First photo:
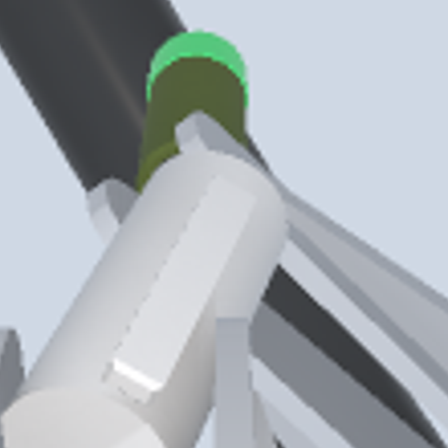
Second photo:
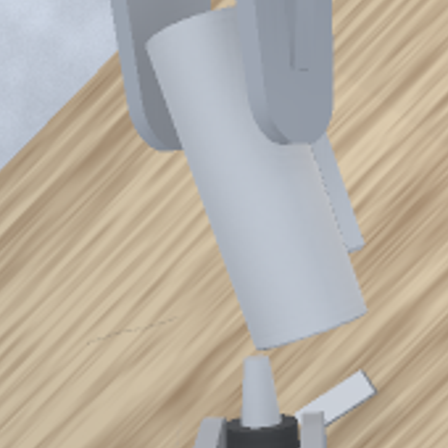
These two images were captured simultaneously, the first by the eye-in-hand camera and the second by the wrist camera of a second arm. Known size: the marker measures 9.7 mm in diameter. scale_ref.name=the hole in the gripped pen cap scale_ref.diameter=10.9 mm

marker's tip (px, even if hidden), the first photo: [188, 272]
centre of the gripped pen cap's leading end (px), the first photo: [216, 216]
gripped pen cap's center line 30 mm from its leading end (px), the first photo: [115, 404]
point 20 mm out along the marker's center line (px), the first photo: [182, 374]
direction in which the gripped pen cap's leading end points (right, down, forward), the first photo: [0.21, -0.52, 0.83]
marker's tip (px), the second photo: [256, 357]
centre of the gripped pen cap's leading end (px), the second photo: [312, 331]
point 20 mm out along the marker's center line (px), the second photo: [243, 186]
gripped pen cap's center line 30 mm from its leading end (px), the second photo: [227, 92]
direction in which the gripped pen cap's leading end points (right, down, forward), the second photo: [0.32, 0.94, 0.14]
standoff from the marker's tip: 2.1 mm
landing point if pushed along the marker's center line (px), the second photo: [313, 348]
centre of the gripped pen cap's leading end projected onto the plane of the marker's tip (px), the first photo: [216, 207]
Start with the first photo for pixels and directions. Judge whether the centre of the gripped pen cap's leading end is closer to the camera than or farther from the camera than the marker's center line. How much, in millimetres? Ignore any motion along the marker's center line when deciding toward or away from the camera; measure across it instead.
closer, 7.2 mm
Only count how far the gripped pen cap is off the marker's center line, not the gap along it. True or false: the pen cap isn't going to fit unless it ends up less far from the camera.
False
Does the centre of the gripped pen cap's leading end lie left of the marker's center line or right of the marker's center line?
right
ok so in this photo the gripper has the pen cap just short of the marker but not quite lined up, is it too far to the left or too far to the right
too far to the right
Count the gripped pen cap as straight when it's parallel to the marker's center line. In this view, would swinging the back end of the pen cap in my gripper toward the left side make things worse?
Yes
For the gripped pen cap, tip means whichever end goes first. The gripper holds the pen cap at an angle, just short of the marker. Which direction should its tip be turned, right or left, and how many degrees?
Left, 14.7 degrees
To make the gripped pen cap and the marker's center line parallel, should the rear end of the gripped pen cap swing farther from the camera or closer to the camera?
closer
